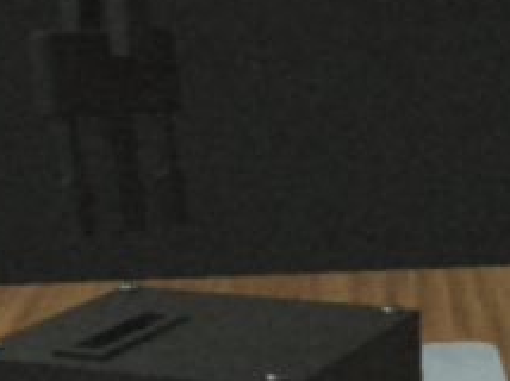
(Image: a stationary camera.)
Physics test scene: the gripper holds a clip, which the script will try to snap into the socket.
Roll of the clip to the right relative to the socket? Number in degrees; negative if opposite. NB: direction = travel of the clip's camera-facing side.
-30
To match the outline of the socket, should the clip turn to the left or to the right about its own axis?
Right
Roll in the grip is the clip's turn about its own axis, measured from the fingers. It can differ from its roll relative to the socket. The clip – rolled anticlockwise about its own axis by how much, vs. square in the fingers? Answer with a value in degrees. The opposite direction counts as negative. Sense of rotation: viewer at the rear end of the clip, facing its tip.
-10
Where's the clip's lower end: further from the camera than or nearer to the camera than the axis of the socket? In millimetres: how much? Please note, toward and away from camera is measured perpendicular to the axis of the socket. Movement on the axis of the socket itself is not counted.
Can't tell exactly from this view: probably between 1.0 mm nearer and 9.0 mm further. A closer look or another angle would help.
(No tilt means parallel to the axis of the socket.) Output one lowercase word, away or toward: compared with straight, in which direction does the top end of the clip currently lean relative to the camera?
away
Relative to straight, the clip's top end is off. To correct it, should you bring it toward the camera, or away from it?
toward
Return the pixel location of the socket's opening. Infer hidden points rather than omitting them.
(122, 330)
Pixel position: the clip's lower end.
(130, 231)
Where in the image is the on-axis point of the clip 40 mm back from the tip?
(106, 71)
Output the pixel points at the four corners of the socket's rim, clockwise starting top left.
(70, 346), (144, 312), (171, 315), (99, 349)
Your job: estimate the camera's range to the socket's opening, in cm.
44.1 cm
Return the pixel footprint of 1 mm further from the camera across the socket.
1.0
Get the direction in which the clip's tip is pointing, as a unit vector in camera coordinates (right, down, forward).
[0.11, 0.97, 0.21]
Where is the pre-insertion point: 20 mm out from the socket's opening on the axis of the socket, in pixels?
(114, 254)
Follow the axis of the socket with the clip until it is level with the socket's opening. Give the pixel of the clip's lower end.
(140, 323)
